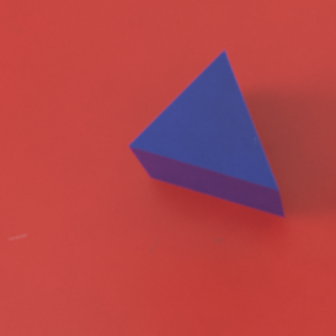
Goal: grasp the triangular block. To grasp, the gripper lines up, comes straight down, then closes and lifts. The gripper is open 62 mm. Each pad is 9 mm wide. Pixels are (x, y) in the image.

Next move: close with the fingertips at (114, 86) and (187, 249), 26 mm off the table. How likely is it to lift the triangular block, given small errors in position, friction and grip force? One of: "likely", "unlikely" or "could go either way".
could go either way
